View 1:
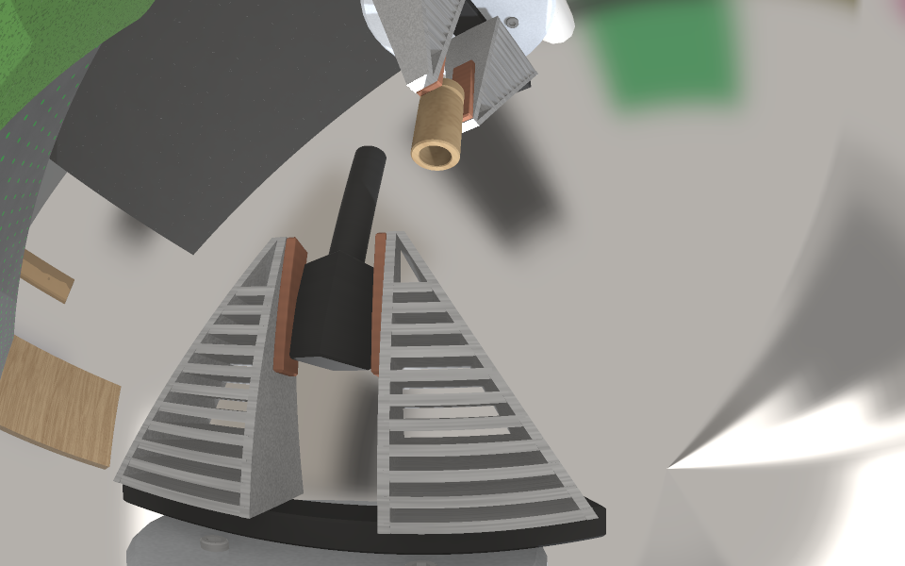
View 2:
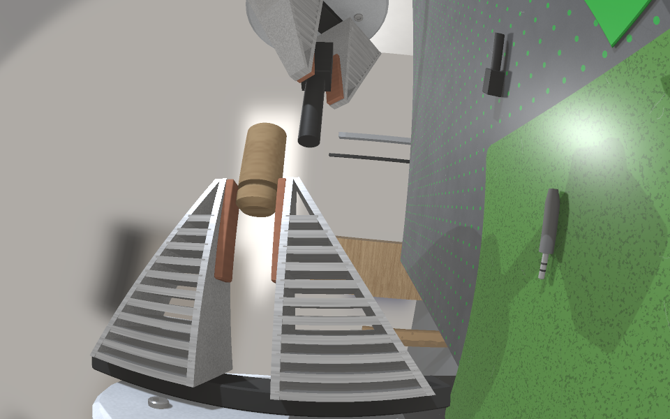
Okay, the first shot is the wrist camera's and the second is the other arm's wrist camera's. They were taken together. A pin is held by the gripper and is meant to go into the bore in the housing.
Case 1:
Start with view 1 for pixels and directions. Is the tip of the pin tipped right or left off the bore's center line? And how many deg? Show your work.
Tip at (370, 156)
50 mm back along its center line: (327, 361)
If it were straight, that would be at (334, 363)
The difference has a component of 5.4 px left
At about 5.05 px/mm, that's 5.4 / 5.05 = 1.1 mm
Its rear end leans asin(1.1 / 50) = 1° that way, so its tip points right
So: Right, 1°
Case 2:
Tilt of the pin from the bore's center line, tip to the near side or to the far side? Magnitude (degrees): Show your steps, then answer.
If it were straight, the pin would be seen about 53° from end-on
It's seen about 50° from end-on
Its rear end leans 53 - 50 = 3° to the near side, so its tip points to the far side
So: Far side, 3°
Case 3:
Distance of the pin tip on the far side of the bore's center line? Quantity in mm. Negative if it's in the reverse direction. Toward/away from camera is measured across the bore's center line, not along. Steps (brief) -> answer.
View 1: tip at (370, 156), bore at (435, 156)
View 2: tip at (308, 141), bore at (267, 134)
Let g be the gap along the axis, d the offset away from view 1's camera, and s the offset to the right in view 1
s ≈ -15.9 mm
In view 1 it looks 1.3 mm out along the axis: 0.78 g + 0.62 d + 0.06 s = 1.3
In view 2 it looks -0.5 mm out along the axis: 0.81 g - 0.52 d + 0.25 s = -0.5
Solving: g = 3.7 mm, d = -1.0 mm
So: -1.0
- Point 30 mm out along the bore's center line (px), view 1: (423, 264)
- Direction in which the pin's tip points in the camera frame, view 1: [0.08, -0.92, 0.39]
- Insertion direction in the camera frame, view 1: [0.06, -0.94, 0.34]
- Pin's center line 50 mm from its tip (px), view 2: (319, 52)
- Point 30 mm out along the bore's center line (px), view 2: (277, 72)
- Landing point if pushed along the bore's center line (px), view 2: (308, 150)
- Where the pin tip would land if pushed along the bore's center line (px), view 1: (373, 145)
